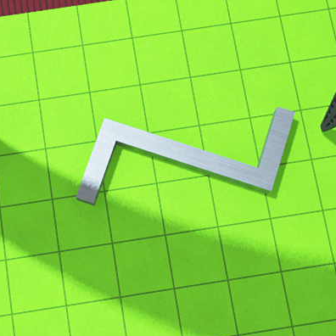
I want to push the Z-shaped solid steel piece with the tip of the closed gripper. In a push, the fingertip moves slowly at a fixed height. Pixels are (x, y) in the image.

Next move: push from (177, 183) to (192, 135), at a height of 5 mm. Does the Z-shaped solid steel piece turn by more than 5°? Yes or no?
No
